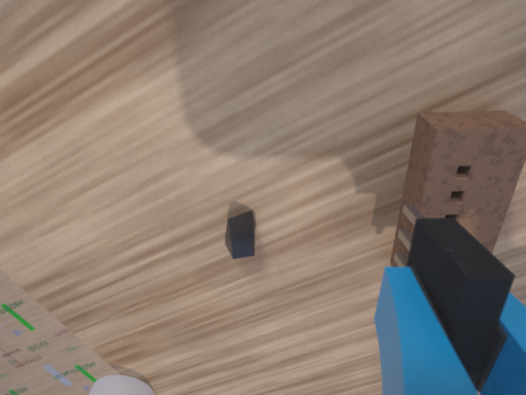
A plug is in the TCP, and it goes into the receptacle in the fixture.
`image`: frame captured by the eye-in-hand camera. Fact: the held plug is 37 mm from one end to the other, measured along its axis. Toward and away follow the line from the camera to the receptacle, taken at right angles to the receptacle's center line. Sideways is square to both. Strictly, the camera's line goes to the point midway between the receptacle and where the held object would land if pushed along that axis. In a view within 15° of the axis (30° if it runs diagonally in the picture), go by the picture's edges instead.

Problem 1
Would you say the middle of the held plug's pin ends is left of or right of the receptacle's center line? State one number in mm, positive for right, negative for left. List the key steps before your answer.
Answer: Leading end at (398, 255), receptacle at (450, 220)
Gap along the axis ≈ 7.1 mm
Pushed straight in, it lands at (391, 241)
Its miss has a component of 61.7 px left
Scale that way ≈ 3.44 px/mm
Offset = 61.7 / 3.44 = 17.9 mm
=> -17.9

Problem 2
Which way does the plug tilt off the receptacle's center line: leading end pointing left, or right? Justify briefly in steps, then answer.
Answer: Leading end at (398, 255)
30 mm back along its center line: (449, 333)
If it were straight, that would be at (437, 340)
The difference has a component of 14.7 px right
At about 4.63 px/mm, that's 14.7 / 4.63 = 3.2 mm
Its back end leans asin(3.2 / 30) = 6° that way, so its leading end points left
=> Left
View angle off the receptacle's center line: 41 degrees
